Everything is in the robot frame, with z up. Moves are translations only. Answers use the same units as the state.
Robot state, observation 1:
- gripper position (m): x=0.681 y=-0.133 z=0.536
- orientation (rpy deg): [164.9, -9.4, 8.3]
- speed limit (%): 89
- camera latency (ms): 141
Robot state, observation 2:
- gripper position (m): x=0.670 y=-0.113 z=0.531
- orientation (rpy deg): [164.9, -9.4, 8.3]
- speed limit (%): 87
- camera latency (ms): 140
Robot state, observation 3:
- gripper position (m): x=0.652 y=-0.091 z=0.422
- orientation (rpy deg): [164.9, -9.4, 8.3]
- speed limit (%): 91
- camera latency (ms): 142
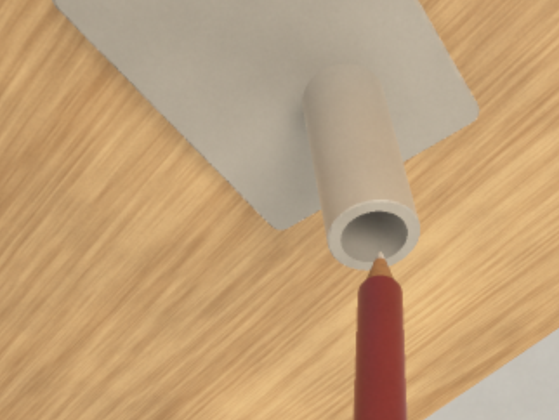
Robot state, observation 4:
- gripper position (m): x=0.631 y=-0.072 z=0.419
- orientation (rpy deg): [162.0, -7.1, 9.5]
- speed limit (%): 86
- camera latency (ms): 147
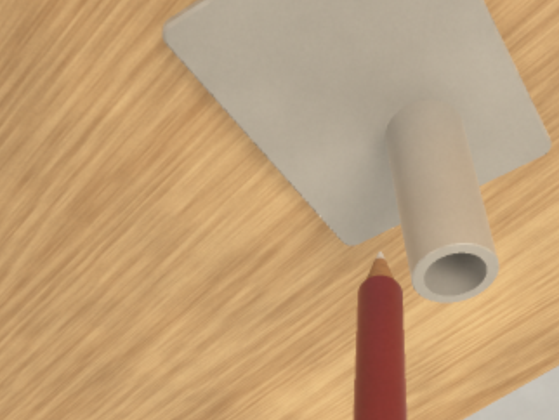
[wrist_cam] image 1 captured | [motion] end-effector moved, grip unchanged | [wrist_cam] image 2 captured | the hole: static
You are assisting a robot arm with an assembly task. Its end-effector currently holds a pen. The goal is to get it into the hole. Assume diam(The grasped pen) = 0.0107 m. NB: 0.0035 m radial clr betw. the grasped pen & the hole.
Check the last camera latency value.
147 ms
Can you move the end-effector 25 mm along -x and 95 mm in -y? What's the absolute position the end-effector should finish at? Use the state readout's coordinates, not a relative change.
x=0.606 y=-0.167 z=0.419
